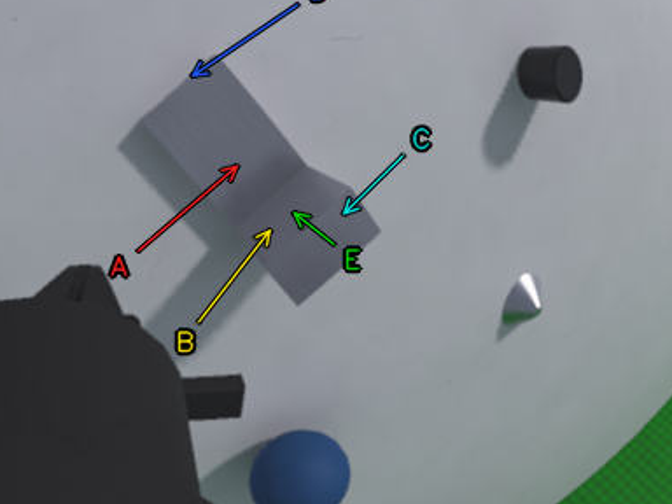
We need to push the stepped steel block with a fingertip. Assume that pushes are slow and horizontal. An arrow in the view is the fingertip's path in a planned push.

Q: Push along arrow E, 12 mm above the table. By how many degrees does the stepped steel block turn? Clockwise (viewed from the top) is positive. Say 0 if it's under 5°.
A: 0
